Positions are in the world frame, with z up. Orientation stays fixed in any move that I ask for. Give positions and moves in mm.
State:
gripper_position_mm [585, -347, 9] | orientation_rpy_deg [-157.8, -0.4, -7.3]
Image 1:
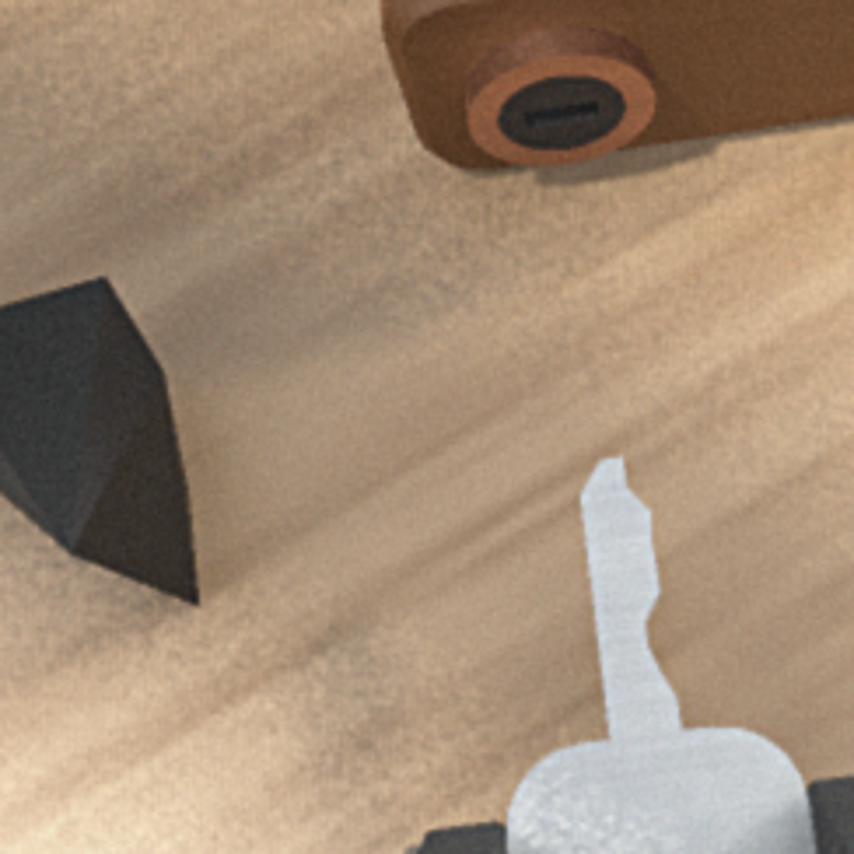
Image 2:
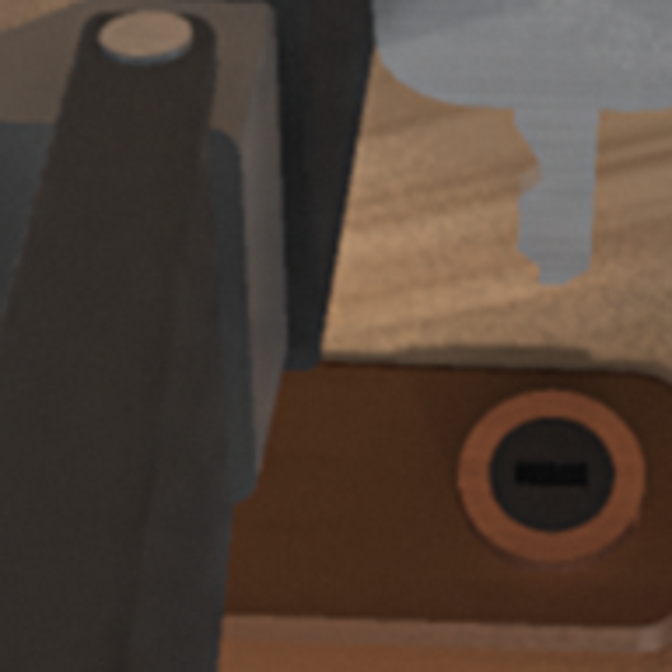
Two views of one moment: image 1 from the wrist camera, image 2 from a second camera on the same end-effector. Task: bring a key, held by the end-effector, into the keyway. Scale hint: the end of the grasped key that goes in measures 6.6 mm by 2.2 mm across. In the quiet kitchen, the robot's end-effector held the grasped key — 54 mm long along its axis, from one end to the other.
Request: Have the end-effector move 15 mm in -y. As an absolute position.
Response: [585, -362, 9]
